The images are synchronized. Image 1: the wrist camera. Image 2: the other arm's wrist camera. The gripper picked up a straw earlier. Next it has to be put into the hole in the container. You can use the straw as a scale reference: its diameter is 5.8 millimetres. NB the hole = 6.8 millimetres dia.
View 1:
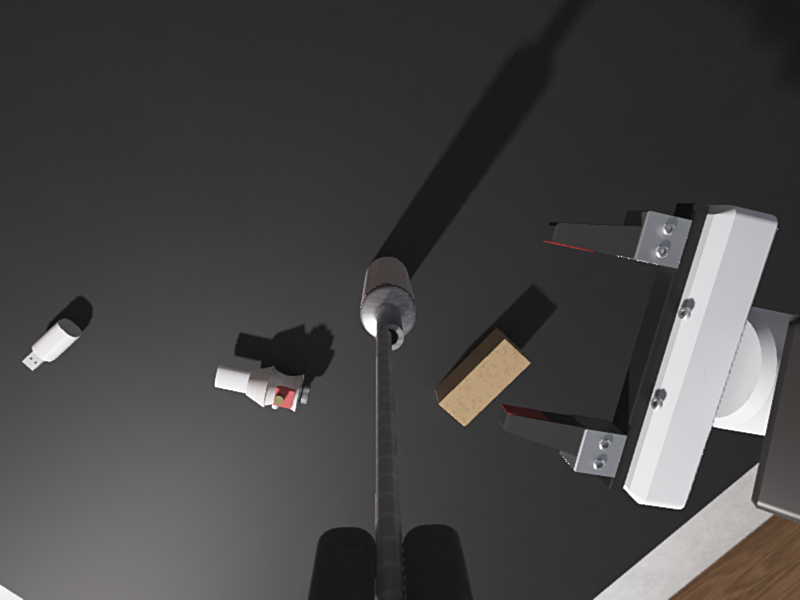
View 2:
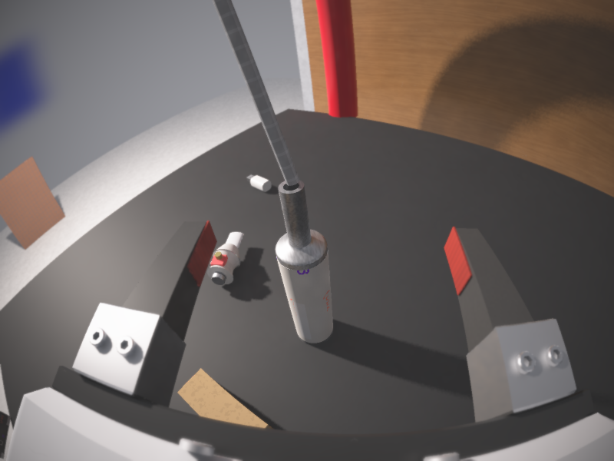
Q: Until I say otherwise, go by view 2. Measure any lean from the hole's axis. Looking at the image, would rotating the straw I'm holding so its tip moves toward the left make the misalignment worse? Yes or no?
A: No
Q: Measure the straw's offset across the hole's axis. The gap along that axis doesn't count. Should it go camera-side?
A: Yes.
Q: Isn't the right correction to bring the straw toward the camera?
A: Yes
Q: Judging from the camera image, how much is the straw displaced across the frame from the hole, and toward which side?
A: 1.1 mm toward the right
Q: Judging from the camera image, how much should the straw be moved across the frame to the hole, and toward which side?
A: 1.1 mm toward the left
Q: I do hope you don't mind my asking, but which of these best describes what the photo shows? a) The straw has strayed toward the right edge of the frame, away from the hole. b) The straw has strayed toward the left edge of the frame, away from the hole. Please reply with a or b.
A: a
